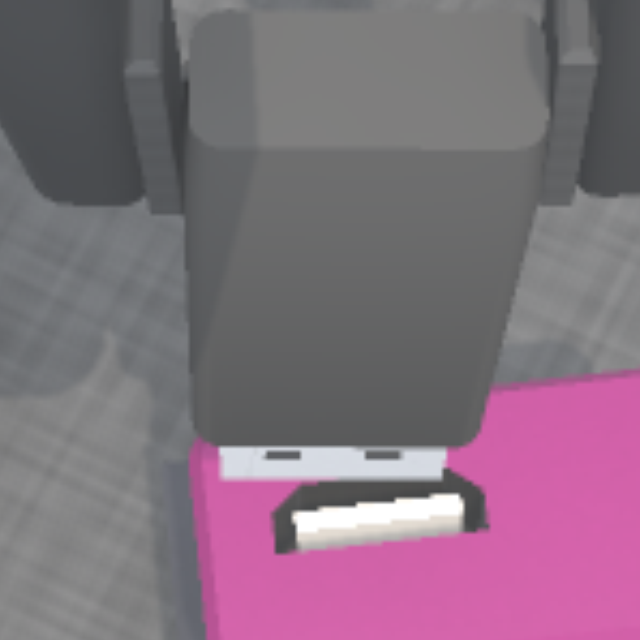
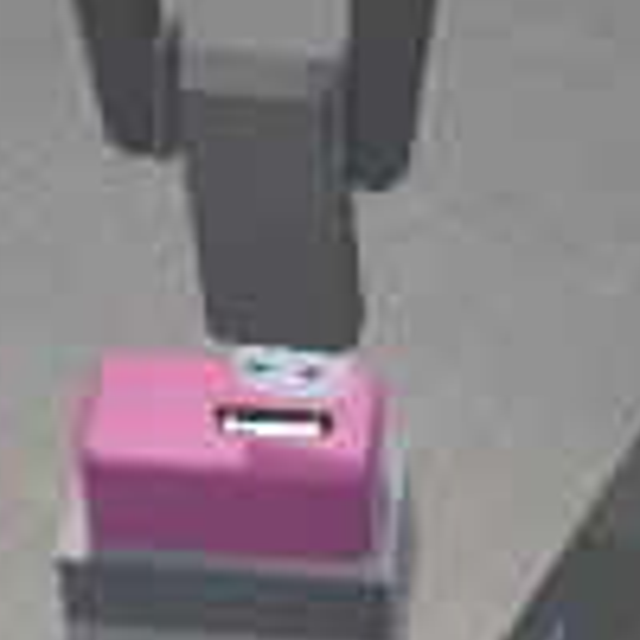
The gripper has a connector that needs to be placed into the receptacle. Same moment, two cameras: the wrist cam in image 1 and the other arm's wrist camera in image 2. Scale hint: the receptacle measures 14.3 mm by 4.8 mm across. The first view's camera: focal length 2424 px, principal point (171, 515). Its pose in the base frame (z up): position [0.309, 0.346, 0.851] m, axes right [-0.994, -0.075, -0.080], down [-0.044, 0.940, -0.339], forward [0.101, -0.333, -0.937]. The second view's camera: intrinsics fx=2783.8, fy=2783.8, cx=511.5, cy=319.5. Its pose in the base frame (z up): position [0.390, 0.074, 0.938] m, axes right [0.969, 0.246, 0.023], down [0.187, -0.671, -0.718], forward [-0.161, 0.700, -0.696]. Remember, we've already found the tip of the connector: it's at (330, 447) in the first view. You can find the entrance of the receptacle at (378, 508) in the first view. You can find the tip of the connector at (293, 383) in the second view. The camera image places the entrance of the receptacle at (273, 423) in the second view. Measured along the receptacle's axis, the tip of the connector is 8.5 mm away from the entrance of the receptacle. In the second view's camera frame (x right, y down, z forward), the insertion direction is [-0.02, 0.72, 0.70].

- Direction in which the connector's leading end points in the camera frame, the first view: [0.02, 0.34, 0.94]
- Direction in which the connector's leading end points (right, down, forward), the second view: [0.03, 0.72, 0.69]
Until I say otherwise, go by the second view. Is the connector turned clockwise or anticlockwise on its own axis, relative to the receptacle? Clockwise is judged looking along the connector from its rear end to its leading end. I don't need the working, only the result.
Clockwise
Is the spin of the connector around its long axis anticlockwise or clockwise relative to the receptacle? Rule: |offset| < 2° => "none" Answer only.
Clockwise
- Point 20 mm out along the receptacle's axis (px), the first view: (378, 393)
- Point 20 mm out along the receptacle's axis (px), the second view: (267, 301)
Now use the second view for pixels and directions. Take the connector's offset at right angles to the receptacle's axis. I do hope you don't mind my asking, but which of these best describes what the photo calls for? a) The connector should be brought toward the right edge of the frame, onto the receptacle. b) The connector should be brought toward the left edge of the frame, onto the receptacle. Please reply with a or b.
b
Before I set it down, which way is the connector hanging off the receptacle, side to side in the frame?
Right
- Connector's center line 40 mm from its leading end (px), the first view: (361, 142)
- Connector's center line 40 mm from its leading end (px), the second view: (260, 117)
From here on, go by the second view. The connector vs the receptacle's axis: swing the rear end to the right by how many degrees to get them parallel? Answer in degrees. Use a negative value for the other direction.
3
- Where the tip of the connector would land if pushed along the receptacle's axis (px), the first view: (332, 493)
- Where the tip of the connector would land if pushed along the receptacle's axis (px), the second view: (296, 433)
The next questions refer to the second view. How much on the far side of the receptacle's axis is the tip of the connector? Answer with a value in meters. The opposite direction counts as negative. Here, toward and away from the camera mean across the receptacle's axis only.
-0.0019
